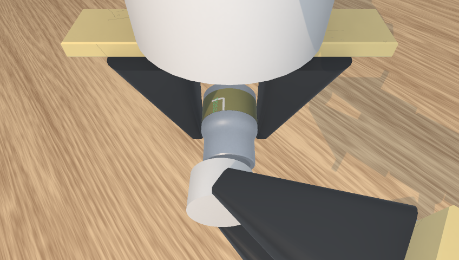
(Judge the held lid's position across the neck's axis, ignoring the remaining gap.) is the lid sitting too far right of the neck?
no
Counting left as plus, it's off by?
3.0 mm
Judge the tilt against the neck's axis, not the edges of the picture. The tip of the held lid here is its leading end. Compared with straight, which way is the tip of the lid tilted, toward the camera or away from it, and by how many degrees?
Away from the camera, 11°
